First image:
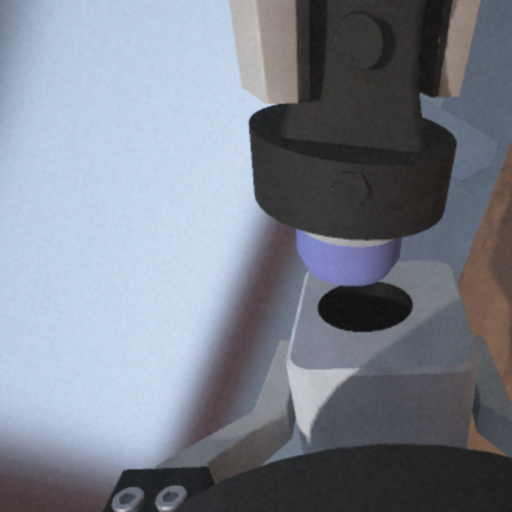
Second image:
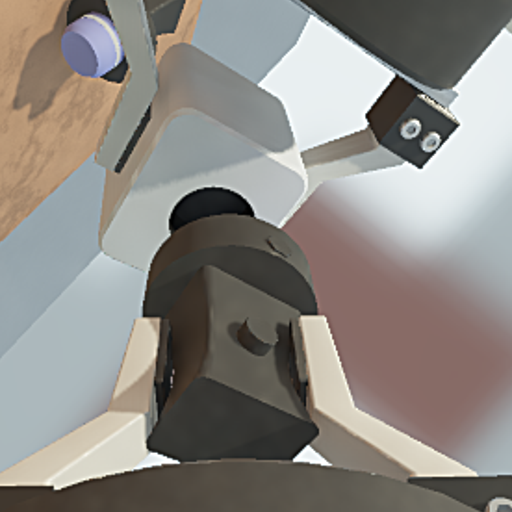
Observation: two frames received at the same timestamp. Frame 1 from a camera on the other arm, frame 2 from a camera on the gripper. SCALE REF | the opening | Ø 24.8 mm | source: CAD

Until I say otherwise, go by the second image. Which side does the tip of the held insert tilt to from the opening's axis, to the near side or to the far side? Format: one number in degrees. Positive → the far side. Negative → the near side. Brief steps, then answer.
If it were straight, the held insert would be seen about 37° from end-on
It's seen about 31° from end-on
Its back end leans 37 - 31 = 6° to the near side, so its tip points to the far side
So: 6
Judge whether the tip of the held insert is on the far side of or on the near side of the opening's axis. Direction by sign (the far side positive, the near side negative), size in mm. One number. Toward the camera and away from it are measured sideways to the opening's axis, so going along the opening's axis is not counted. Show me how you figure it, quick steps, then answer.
The second image: tip at (229, 253), opening at (212, 225)
The first image: tip at (348, 263), opening at (365, 304)
Let g be the gap along the axis, d the offset away from the second image's camera, and s the offset to the right in the second image
s ≈ 3.8 mm
In the second image it looks 7.9 mm out along the axis: 0.56 g + 0.83 d - 0.02 s = 7.9
In the first image it looks 10.1 mm out along the axis: 0.85 g + 0.44 d - 0.3 s = 10.1
Solving: g = 12.7 mm, d = 1.1 mm
So: 1.1
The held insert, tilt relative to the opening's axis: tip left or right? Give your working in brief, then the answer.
Tip at (229, 253)
50 mm back along its center line: (231, 377)
If it were straight, that would be at (247, 393)
The difference has a component of 14.7 px left
At about 4.74 px/mm, that's 14.7 / 4.74 = 3.1 mm
Its back end leans asin(3.1 / 50) = 4° that way, so its tip points right
So: right
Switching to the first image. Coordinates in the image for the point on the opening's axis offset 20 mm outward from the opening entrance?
(361, 232)
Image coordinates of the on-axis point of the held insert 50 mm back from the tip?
(361, 12)
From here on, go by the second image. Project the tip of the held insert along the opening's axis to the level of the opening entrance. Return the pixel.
(226, 226)
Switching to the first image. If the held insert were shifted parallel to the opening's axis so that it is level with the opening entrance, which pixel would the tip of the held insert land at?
(351, 308)
